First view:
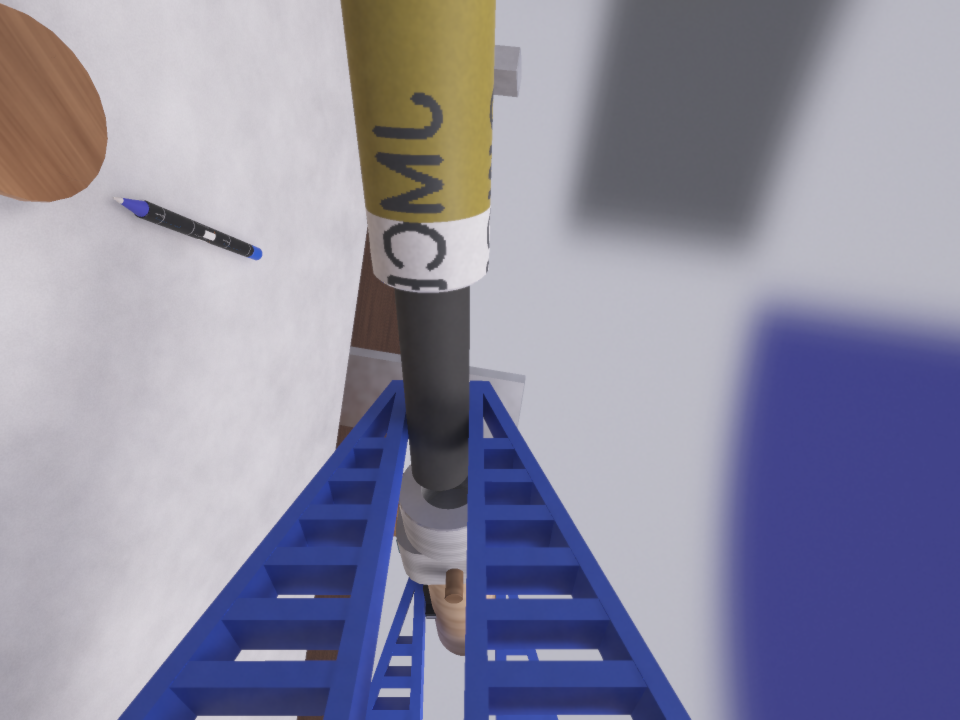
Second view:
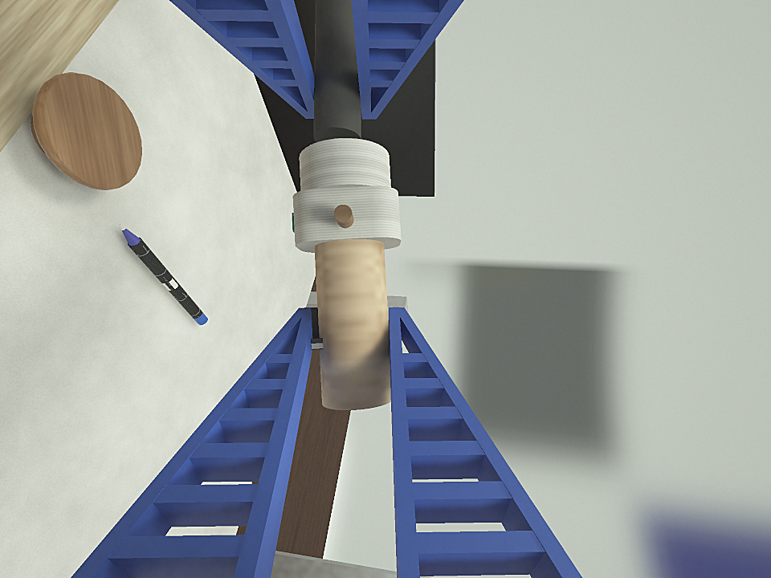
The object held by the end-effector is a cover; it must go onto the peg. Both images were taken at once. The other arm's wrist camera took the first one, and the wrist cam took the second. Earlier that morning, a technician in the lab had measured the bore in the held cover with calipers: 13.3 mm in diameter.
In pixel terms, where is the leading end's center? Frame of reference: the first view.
[450, 484]
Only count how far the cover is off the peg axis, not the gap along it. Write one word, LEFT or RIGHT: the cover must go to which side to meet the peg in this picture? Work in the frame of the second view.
LEFT
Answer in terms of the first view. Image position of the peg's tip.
[440, 468]
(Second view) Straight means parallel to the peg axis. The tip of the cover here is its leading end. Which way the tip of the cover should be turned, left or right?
It should be turned to the right.
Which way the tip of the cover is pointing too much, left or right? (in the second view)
It points too much to the left.
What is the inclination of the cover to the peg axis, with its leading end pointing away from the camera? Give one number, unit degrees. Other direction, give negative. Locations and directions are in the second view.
-1
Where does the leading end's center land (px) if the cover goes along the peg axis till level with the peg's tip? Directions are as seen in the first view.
[449, 468]
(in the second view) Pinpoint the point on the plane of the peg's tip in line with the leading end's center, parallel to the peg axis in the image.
[344, 139]
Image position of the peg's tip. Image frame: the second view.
[337, 139]
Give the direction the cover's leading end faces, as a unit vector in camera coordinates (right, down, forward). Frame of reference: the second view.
[-0.06, -1.00, 0.05]
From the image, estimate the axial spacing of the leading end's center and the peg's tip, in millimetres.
5.2 mm
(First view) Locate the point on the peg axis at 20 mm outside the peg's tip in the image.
[443, 525]
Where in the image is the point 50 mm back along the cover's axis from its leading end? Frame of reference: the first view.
[463, 598]
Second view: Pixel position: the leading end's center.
[344, 157]
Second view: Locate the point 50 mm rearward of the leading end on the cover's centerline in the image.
[354, 344]
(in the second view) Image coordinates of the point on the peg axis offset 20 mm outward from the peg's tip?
[336, 211]
